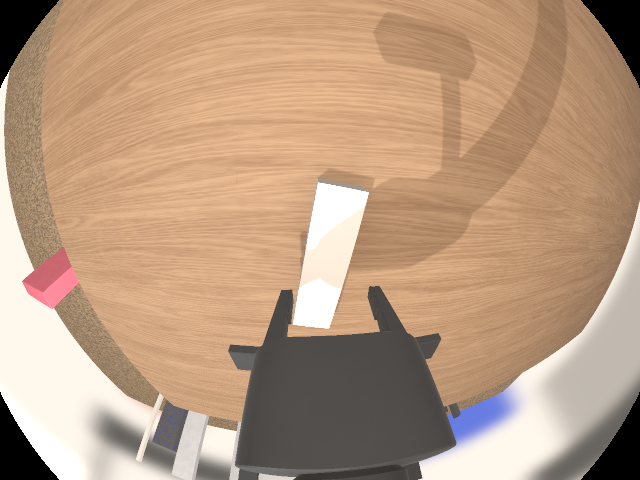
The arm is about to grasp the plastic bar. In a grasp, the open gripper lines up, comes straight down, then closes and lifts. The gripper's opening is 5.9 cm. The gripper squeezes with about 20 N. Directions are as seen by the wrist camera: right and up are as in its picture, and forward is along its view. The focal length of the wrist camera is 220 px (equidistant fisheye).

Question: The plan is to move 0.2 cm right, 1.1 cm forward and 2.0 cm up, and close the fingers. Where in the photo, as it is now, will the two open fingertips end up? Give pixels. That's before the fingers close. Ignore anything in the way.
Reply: (296, 267) and (367, 265)

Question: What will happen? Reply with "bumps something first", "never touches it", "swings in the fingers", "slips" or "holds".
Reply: holds

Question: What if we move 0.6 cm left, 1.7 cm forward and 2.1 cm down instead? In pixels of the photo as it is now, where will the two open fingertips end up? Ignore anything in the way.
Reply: (289, 313) and (356, 310)

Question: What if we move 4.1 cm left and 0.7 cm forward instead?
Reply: (246, 290) and (316, 290)

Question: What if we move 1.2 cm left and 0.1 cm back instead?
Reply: (277, 294) and (353, 292)

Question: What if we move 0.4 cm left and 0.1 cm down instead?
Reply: (288, 296) and (363, 293)

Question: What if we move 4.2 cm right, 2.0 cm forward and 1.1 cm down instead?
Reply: (344, 301) and (407, 296)

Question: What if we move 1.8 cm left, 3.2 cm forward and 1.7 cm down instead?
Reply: (278, 303) and (341, 301)

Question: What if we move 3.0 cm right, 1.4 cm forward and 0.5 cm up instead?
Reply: (330, 285) and (397, 281)
